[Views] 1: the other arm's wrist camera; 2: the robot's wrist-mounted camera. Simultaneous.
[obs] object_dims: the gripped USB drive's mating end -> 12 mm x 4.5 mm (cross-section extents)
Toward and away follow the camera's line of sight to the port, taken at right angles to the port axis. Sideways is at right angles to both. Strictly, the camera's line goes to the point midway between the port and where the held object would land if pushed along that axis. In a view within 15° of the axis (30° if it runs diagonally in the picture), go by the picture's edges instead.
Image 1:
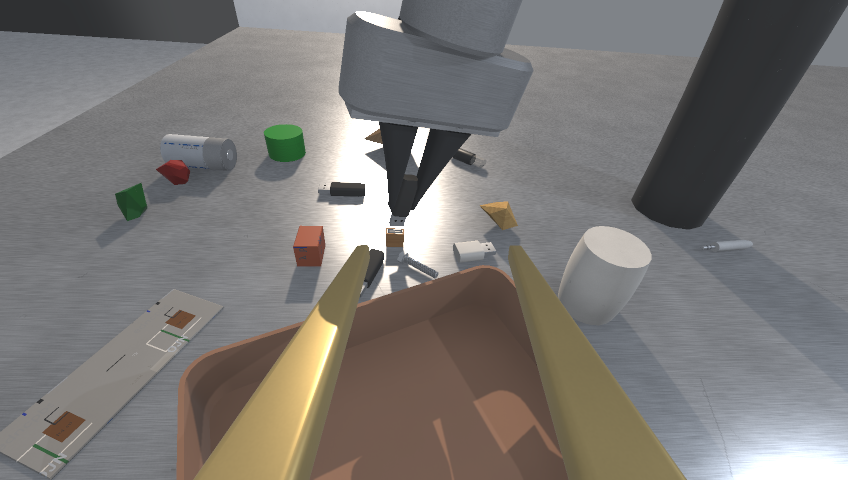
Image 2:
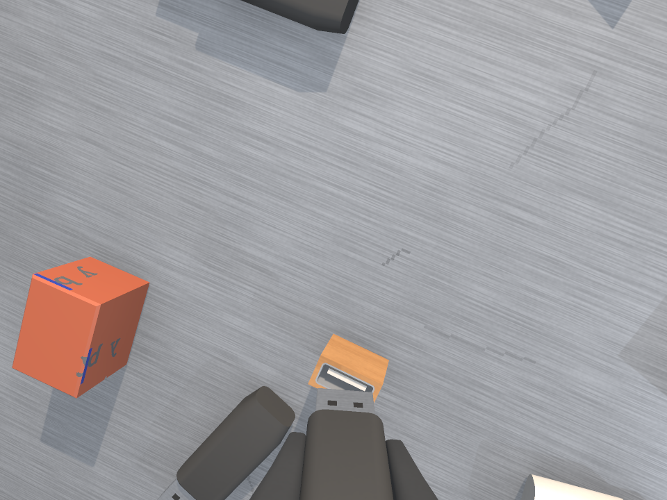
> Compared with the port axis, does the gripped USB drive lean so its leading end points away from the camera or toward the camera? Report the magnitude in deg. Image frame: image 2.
0°

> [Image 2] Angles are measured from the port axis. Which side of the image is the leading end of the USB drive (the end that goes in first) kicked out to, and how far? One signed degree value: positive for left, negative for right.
12°

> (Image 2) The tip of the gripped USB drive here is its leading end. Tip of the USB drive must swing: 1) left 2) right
2

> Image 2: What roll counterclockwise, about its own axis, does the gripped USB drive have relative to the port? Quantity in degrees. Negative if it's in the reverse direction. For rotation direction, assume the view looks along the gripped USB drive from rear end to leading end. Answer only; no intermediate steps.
17

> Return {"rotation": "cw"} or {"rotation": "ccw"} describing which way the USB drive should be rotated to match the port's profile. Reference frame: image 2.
{"rotation": "cw"}

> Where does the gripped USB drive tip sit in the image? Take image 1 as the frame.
(396, 224)

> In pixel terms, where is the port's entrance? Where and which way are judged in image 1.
(394, 231)

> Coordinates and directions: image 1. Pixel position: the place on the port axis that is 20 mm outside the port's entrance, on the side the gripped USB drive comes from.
(395, 211)

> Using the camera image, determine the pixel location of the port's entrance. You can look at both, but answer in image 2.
(344, 384)

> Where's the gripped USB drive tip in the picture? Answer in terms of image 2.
(344, 398)

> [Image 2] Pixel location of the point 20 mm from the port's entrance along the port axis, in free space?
(325, 429)

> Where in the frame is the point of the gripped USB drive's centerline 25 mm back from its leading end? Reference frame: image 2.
(345, 478)

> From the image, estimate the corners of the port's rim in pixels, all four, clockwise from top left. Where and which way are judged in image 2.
(324, 363), (373, 387), (365, 405), (316, 381)

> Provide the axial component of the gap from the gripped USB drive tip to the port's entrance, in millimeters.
7 mm

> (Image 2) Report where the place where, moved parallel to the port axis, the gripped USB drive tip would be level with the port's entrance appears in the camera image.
(349, 384)

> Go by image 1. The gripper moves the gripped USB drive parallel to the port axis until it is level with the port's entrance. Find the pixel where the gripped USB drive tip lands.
(396, 230)

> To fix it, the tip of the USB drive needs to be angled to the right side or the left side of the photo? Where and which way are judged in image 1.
It needs to be angled to the right side.

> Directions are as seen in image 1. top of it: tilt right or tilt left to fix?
left
